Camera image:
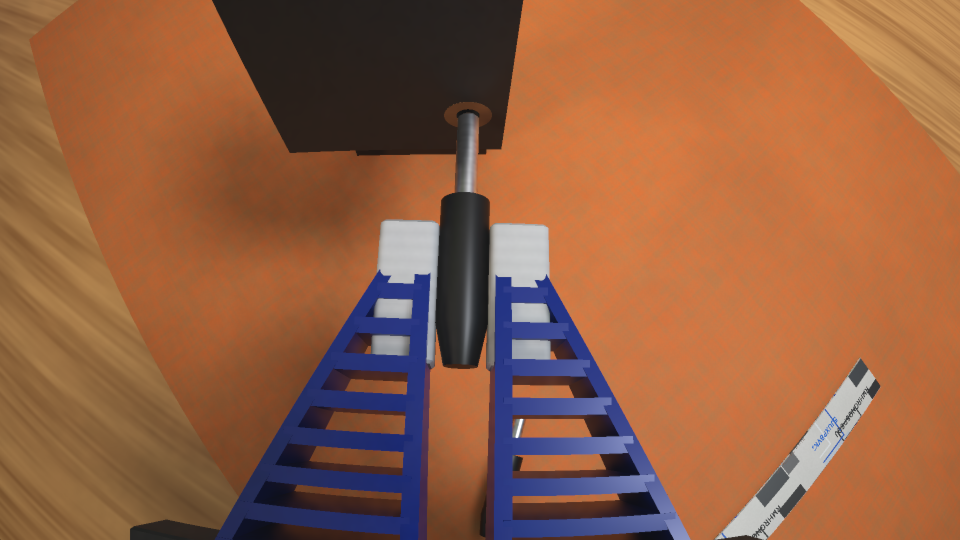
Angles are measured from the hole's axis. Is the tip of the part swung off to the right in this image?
Yes.
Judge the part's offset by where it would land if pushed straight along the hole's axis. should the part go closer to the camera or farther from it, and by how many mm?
farther from the camera, 2.9 mm
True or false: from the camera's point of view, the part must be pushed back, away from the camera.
True
